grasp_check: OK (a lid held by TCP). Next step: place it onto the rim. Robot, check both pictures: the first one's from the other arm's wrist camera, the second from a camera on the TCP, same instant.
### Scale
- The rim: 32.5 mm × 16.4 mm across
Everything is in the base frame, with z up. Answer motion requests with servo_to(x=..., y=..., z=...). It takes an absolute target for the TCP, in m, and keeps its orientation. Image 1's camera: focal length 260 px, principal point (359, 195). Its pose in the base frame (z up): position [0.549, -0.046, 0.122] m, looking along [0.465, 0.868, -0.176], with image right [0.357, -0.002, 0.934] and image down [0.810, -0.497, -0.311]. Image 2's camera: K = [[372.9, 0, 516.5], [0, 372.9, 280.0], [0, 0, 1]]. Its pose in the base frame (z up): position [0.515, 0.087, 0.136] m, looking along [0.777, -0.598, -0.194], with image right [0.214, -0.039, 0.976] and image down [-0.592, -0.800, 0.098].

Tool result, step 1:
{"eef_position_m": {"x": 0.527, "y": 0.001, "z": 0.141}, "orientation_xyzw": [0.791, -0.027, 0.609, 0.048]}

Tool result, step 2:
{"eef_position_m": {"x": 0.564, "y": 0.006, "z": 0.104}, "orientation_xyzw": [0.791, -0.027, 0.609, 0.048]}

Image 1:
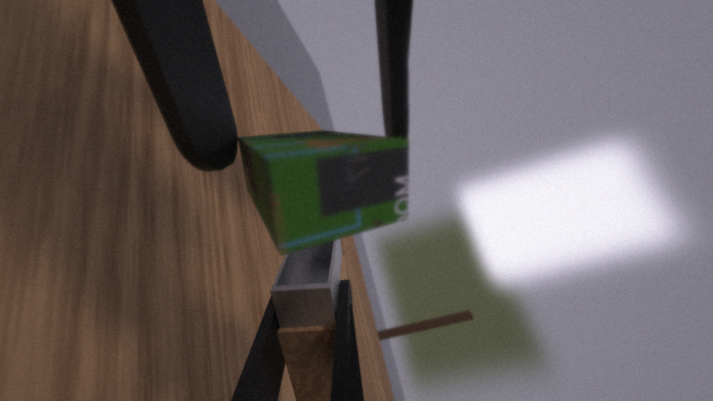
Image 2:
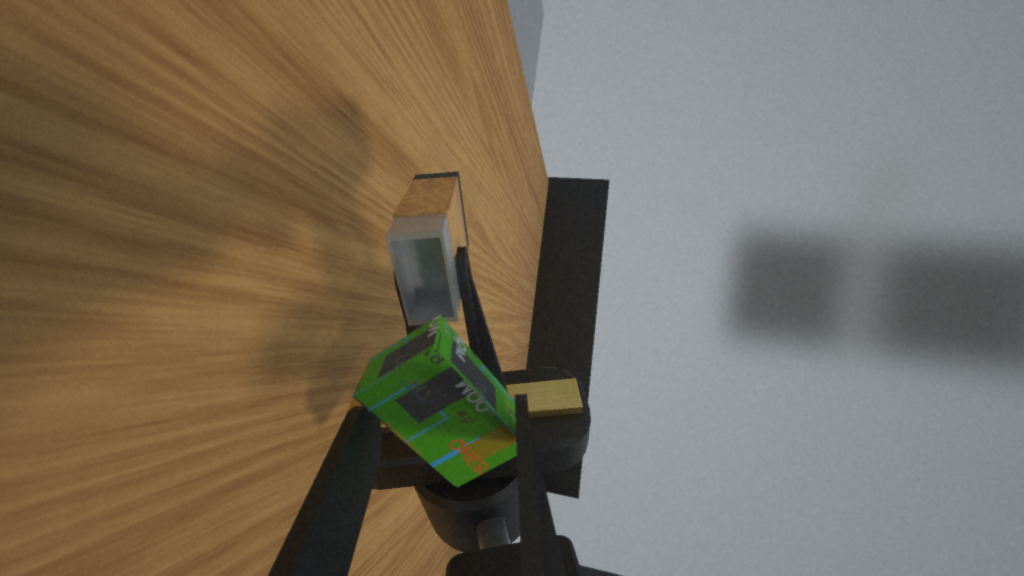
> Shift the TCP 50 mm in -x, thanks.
servo_to(x=0.514, y=0.006, z=0.104)
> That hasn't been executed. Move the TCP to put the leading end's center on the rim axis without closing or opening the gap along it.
servo_to(x=0.564, y=0.024, z=0.096)
